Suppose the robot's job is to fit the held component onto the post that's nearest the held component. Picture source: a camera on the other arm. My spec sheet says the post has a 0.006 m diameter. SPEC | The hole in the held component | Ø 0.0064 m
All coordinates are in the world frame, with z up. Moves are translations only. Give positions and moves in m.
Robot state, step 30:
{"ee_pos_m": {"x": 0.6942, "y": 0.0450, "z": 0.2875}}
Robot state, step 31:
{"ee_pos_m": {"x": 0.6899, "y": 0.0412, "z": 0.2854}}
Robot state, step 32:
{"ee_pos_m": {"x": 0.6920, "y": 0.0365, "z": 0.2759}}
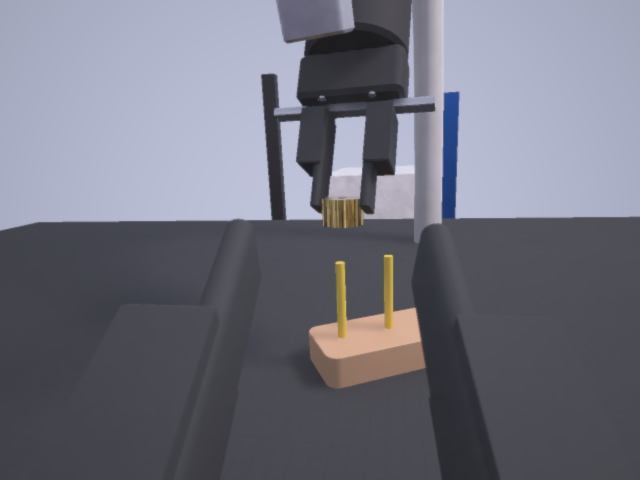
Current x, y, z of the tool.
{"x": 0.6920, "y": 0.0365, "z": 0.2759}
